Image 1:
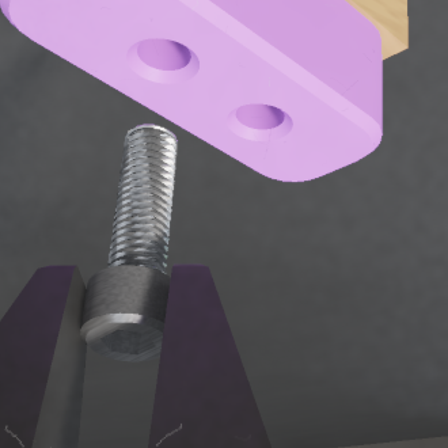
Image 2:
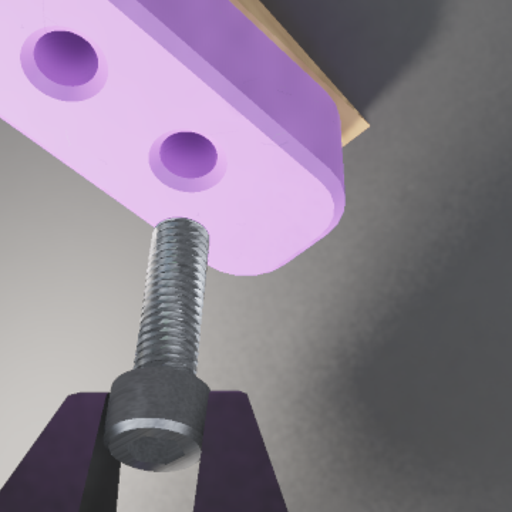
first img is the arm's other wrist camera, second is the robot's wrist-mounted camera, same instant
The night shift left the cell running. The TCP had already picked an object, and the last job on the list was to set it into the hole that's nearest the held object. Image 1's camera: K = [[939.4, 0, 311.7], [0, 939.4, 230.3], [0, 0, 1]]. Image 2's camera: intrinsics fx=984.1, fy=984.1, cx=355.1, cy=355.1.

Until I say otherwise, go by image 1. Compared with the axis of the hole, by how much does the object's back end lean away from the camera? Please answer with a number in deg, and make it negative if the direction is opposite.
-8
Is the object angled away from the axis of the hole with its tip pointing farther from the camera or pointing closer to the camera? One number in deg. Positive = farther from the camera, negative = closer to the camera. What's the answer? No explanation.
8
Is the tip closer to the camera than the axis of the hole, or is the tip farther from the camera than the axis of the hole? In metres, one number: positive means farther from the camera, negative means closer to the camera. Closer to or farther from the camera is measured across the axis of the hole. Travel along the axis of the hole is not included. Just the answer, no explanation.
-0.0007
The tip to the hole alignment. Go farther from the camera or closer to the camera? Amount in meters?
Farther, 0.0007 m
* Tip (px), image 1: [151, 140]
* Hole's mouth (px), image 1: [163, 61]
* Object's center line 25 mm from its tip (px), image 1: [128, 337]
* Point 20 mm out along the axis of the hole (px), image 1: [144, 209]
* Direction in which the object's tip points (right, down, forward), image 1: [-0.01, -0.82, 0.57]
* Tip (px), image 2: [181, 234]
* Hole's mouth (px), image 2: [187, 161]
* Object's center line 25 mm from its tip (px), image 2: [155, 445]
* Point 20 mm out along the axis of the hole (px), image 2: [174, 287]
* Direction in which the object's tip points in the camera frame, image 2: [-0.01, -0.82, 0.57]
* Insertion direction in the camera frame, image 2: [-0.05, -0.74, 0.67]
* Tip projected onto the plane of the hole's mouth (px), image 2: [188, 166]
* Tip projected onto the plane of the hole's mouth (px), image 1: [162, 58]
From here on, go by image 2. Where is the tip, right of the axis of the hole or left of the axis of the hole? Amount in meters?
Right, 0.0001 m
